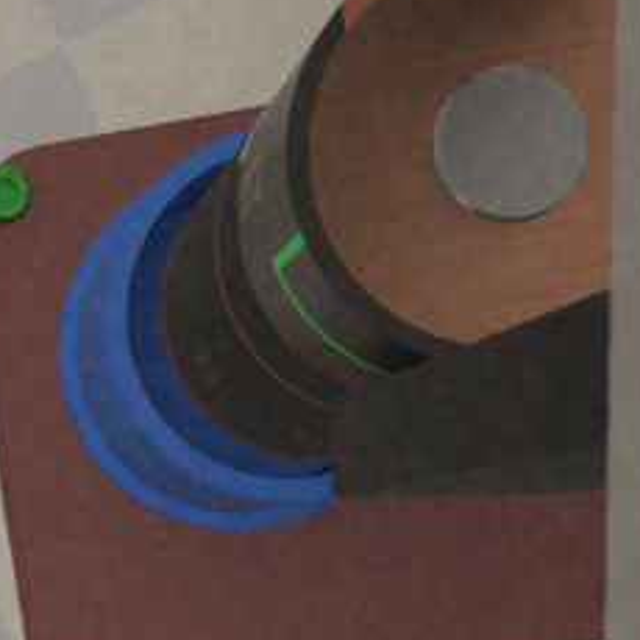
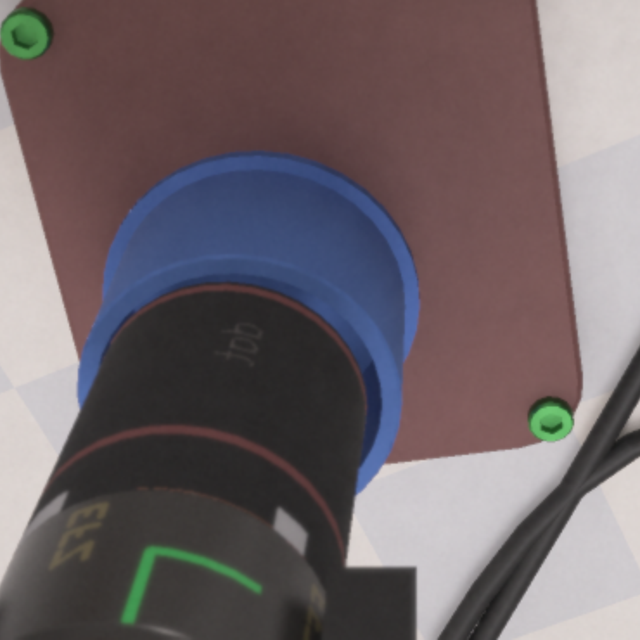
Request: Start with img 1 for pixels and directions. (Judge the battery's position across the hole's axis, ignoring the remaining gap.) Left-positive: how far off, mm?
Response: -1.8 mm
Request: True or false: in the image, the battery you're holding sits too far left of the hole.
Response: False
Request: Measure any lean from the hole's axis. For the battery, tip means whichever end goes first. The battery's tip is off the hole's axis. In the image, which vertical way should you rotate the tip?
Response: Up
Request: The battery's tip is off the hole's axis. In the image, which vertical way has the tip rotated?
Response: Down
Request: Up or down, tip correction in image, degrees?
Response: Up 2°
